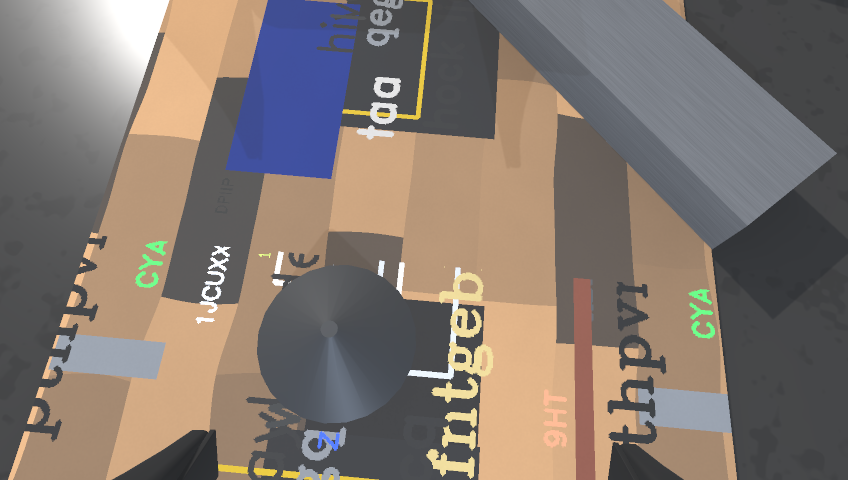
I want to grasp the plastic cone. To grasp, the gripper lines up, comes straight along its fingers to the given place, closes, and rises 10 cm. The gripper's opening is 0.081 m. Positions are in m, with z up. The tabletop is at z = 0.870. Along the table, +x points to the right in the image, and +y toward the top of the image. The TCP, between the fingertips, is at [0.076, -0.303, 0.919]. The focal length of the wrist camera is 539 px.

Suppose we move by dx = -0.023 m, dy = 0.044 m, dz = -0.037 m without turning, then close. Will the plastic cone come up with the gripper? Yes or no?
No
